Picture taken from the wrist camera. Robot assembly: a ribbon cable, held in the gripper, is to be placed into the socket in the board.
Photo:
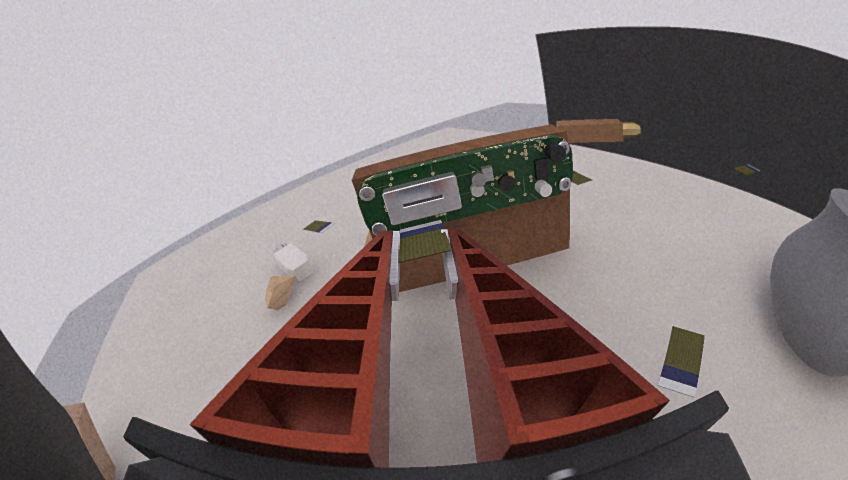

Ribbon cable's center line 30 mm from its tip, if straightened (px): (428, 271)
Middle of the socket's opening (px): (423, 201)
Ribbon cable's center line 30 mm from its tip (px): (425, 255)
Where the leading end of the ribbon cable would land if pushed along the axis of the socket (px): (418, 211)

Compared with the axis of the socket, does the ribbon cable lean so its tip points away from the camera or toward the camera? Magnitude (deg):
Away, 11°

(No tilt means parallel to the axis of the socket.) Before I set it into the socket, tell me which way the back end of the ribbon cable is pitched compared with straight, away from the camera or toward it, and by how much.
Toward the camera by 11°
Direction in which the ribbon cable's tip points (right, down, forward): [-0.05, -0.34, 0.94]
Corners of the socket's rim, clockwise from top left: (403, 204), (442, 194), (443, 197), (403, 207)

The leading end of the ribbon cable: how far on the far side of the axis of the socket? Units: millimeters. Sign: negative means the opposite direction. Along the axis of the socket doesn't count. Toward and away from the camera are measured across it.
4.2

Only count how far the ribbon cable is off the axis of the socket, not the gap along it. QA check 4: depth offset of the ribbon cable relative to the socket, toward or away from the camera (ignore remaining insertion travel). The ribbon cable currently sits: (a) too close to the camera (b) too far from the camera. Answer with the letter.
b
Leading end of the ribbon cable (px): (420, 225)

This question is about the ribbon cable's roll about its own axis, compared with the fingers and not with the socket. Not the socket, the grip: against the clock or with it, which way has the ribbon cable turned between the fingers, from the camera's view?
against

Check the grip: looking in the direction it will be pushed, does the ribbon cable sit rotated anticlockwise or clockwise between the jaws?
It sits rotated anticlockwise between the jaws.
